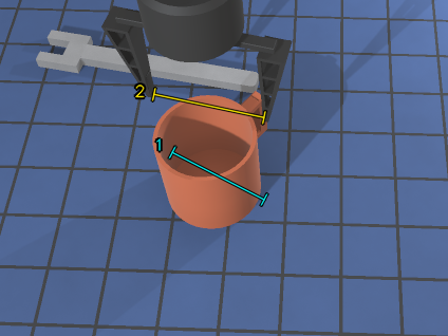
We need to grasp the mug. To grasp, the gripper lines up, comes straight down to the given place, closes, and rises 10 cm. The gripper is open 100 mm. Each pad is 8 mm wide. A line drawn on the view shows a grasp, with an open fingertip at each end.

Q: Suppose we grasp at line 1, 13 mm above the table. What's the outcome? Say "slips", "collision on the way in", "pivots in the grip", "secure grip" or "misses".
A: secure grip
